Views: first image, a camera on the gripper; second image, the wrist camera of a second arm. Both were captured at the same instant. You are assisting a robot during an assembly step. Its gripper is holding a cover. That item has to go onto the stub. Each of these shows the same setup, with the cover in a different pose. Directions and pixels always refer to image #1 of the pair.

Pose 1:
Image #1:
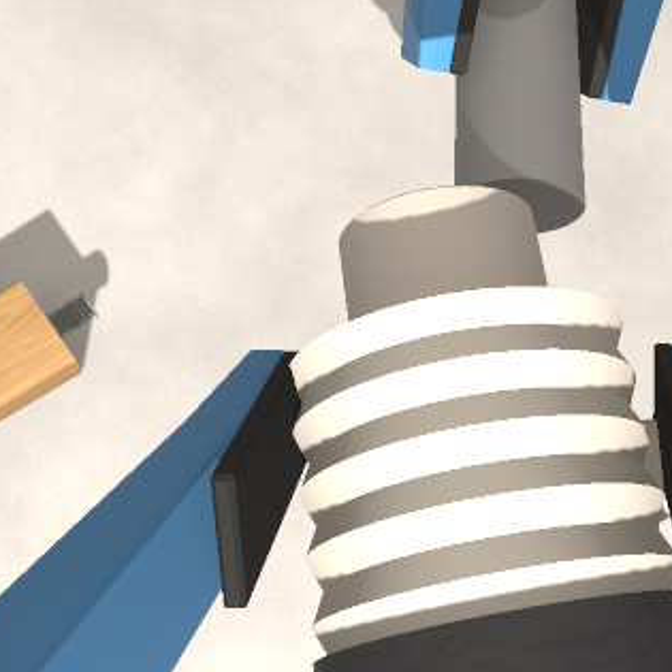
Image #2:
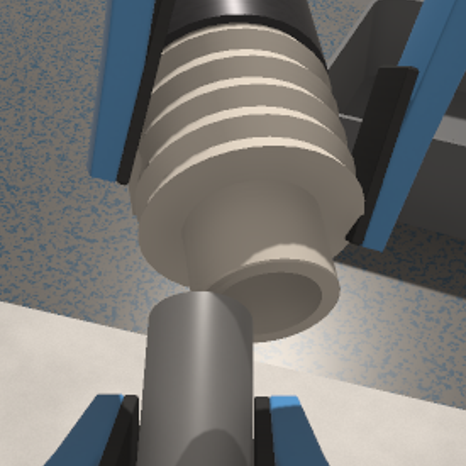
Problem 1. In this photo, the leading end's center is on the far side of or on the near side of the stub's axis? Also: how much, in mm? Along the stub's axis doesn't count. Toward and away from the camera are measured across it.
2.4 mm to the near side

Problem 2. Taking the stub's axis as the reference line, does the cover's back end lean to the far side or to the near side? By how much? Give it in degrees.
1 degree to the near side

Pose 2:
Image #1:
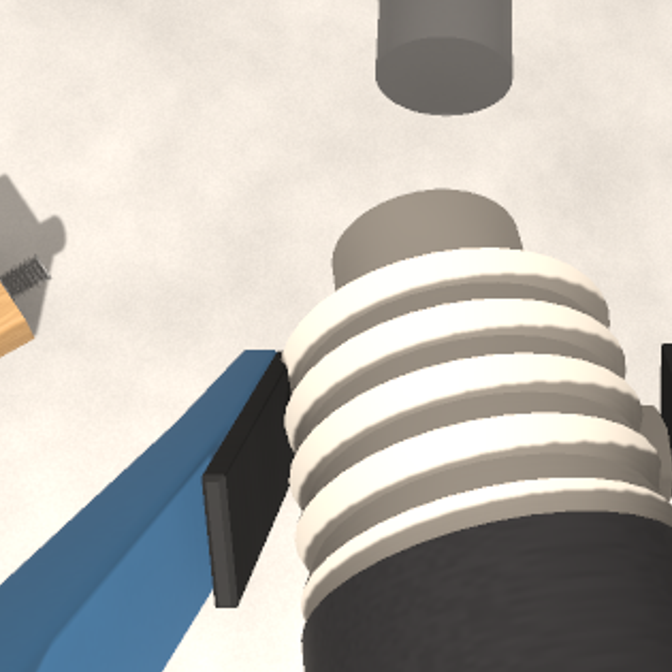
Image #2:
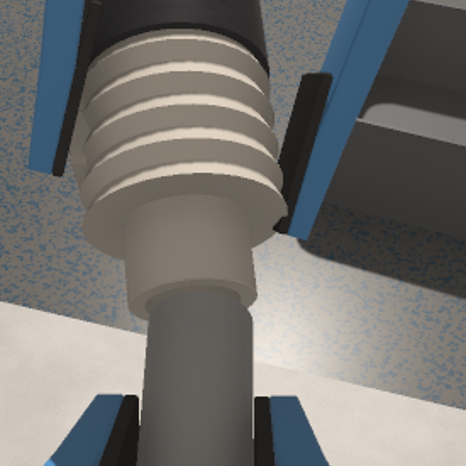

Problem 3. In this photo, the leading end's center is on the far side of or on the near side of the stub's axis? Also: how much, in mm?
15.9 mm to the far side

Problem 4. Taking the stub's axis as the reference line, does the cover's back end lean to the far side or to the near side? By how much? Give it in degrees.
15 degrees to the near side

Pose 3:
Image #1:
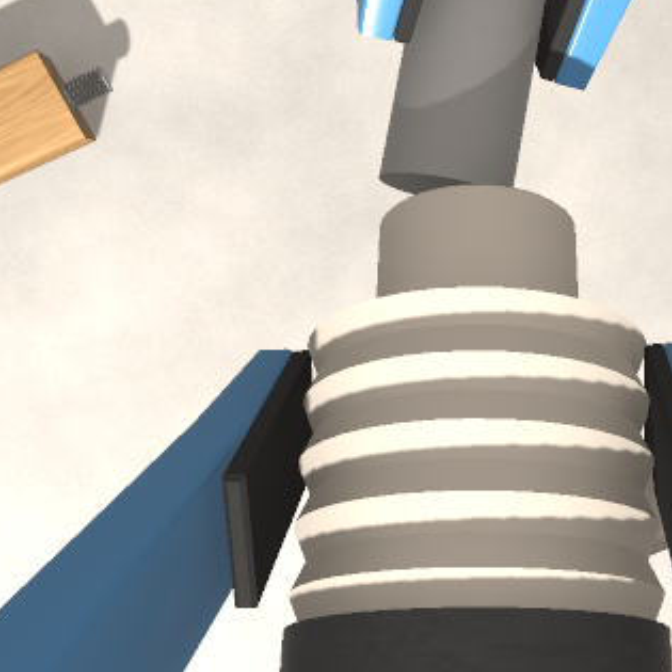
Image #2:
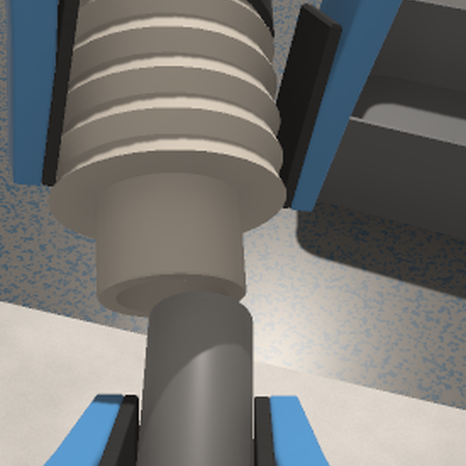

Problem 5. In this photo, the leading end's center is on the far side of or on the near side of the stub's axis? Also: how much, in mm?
0.1 mm to the far side

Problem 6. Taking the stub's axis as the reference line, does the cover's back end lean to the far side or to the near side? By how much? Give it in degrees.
19 degrees to the near side
